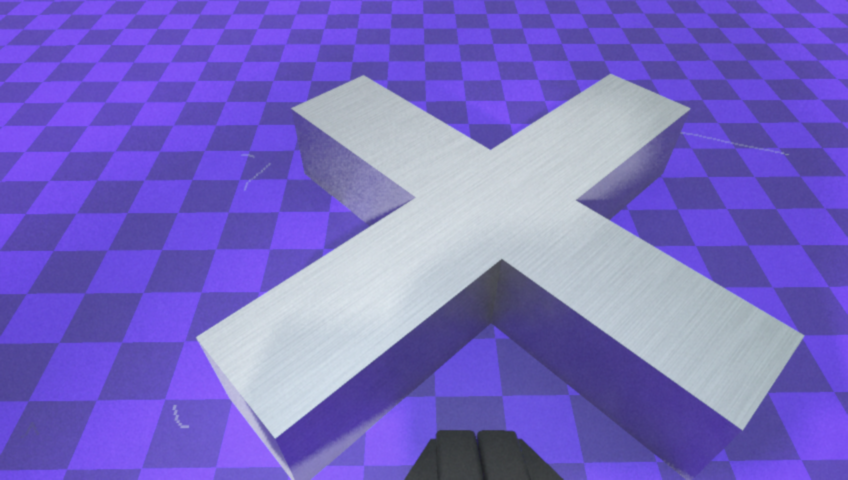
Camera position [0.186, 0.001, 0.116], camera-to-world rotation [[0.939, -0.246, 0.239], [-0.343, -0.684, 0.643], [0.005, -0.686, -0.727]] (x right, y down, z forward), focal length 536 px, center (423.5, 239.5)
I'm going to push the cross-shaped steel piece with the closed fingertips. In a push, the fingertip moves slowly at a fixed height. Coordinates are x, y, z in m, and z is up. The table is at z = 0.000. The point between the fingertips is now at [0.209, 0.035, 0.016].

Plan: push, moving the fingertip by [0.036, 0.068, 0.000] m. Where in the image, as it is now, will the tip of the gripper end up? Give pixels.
[496, 185]

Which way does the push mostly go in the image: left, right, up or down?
up

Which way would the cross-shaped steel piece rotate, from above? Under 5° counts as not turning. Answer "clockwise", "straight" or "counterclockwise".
straight
